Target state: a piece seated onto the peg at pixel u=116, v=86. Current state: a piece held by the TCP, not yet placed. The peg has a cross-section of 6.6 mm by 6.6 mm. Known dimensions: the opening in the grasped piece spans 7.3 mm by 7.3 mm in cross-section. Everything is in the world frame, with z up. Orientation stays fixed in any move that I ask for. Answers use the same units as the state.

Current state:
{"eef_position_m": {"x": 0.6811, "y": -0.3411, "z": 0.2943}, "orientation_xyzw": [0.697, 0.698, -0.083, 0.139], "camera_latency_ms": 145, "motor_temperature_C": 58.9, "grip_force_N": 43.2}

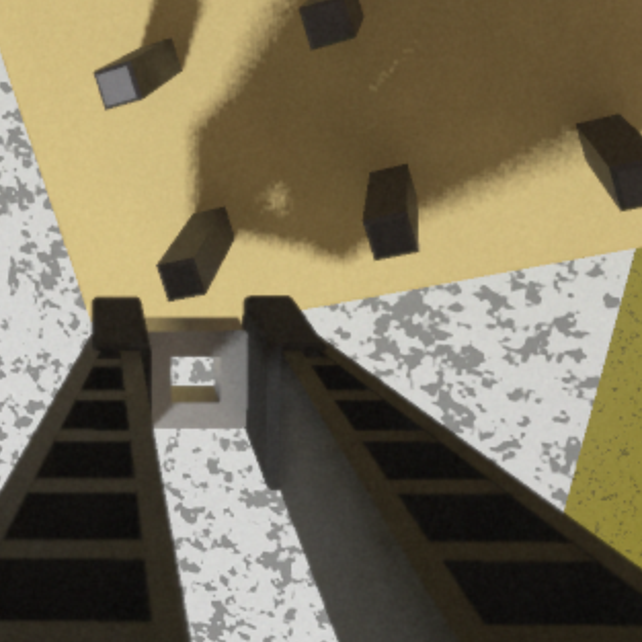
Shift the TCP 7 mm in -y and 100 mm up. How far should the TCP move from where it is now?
{"x": 0.0000, "y": -0.0070, "z": 0.1000}
